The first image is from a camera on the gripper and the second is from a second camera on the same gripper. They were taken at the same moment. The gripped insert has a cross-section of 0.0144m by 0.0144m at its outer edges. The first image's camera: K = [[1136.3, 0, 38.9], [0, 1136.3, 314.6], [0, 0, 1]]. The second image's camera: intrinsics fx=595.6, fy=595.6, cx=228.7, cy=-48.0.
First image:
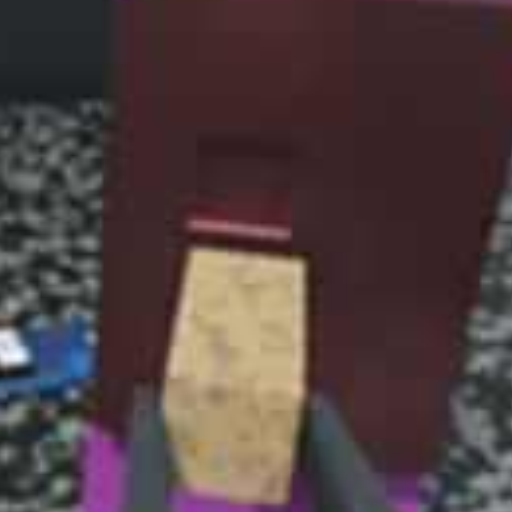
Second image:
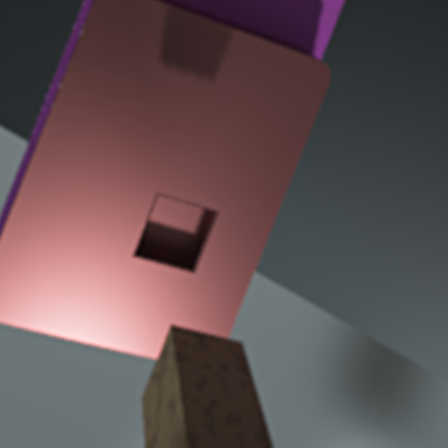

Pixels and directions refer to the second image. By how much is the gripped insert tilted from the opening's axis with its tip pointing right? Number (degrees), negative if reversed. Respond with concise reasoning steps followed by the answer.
Tip at (192, 369)
10 mm back along its center line: (200, 414)
If it were straight, that would be at (200, 414)
The difference has a component of 0.0 px right
At about 6.12 px/mm, that's 0.0 / 6.12 = 0.0 mm
Its rear end leans asin(0.0 / 10) = 0° that way
Final answer: 0

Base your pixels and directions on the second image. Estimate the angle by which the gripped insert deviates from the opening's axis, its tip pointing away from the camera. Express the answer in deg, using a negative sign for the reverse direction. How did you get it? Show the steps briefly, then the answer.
If it were straight, the gripped insert would be seen about 40° from end-on
It's seen about 40° from end-on
Its rear end leans 40 - 40 = 0°
Final answer: 0
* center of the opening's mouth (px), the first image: (244, 184)
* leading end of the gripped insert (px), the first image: (240, 303)
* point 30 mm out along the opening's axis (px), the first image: (235, 260)
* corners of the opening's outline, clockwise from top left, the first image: (201, 133), (301, 143), (287, 233), (191, 222)
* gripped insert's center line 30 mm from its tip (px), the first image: (227, 427)
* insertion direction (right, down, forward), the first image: [0.20, -0.47, 0.86]
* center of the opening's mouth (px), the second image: (176, 233)
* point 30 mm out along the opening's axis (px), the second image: (191, 310)
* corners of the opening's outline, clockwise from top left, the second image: (158, 195), (217, 213), (194, 271), (134, 255)
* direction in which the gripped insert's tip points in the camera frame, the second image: [-0.19, -0.08, 0.98]
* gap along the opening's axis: 45.3 mm
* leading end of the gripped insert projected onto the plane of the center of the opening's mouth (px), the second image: (169, 236)
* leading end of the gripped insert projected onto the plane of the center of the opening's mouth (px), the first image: (254, 179)
